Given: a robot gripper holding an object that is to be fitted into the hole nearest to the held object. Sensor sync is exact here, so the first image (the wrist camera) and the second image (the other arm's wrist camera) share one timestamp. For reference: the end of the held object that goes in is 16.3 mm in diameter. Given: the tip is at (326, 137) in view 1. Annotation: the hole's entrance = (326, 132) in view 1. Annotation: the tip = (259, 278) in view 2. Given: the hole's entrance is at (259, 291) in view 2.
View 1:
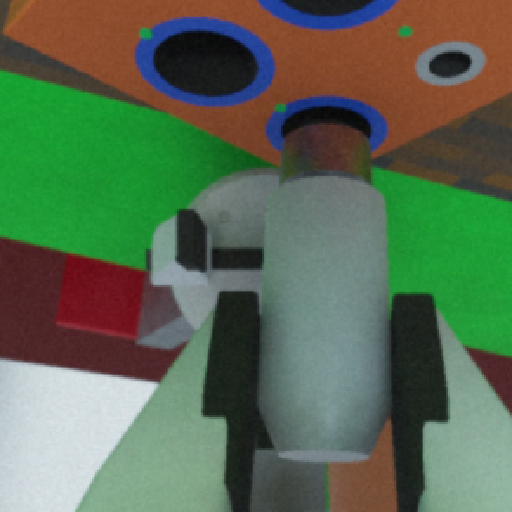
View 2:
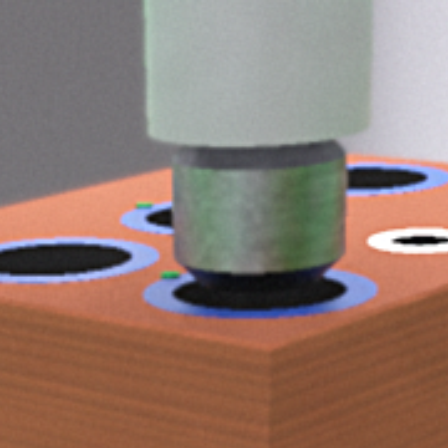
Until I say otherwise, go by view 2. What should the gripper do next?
It's lined up and straight, so guide it straight in.
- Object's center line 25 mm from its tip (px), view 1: (325, 263)
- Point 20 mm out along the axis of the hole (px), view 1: (326, 230)
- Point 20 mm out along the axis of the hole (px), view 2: (259, 74)
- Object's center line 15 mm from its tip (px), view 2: (258, 117)
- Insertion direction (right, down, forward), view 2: [0.05, 0.91, 0.41]
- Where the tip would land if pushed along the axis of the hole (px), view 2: (259, 291)
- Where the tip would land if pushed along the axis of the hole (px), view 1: (326, 132)
